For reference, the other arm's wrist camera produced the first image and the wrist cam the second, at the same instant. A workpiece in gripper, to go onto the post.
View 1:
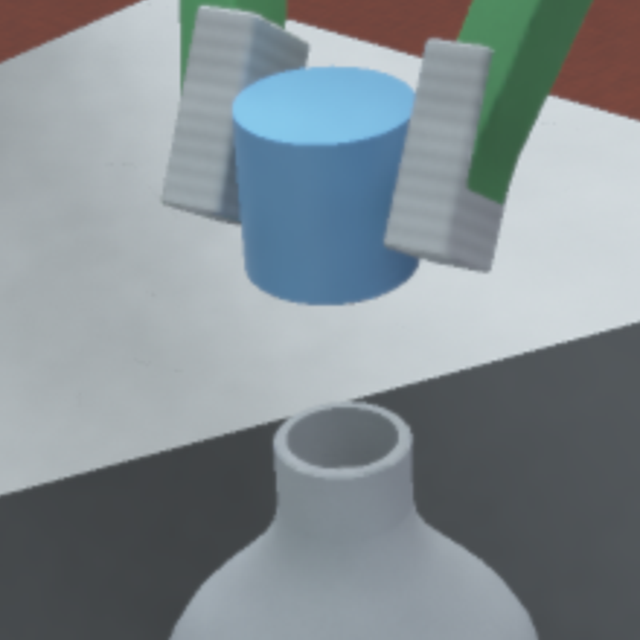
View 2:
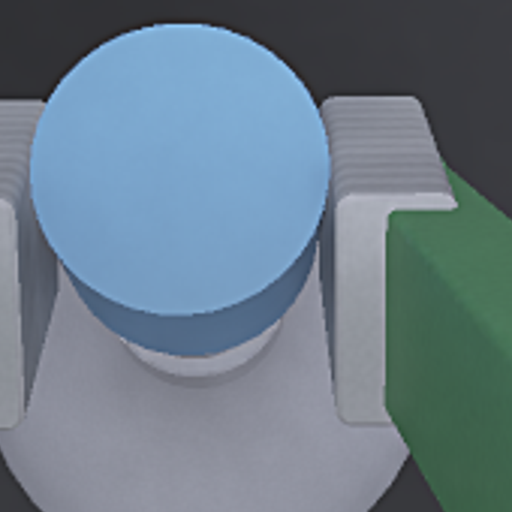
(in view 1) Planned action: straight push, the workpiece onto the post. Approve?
Yes. It's lined up and straight, so slide it straight on.
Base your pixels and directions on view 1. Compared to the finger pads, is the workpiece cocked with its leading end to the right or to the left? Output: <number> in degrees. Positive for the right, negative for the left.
0
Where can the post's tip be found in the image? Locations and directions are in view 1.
(342, 437)
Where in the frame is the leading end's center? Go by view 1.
(332, 262)
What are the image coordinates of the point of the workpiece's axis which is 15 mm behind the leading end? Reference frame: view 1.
(328, 173)
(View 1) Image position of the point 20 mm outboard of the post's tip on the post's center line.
(337, 331)
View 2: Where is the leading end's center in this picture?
(189, 226)
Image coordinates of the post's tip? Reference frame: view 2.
(195, 282)
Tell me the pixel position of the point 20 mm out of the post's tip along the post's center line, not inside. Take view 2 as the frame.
(190, 251)
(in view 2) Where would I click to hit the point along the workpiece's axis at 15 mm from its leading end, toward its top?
(184, 193)
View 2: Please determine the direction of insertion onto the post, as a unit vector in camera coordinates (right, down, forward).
[0.01, 0.32, 0.95]
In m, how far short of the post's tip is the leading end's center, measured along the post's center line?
0.0323 m
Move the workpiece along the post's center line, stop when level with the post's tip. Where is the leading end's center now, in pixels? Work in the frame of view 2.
(198, 280)
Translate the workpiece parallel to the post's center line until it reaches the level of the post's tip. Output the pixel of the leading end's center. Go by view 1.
(339, 437)
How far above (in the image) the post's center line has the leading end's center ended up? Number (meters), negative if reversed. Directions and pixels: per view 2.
0.0002
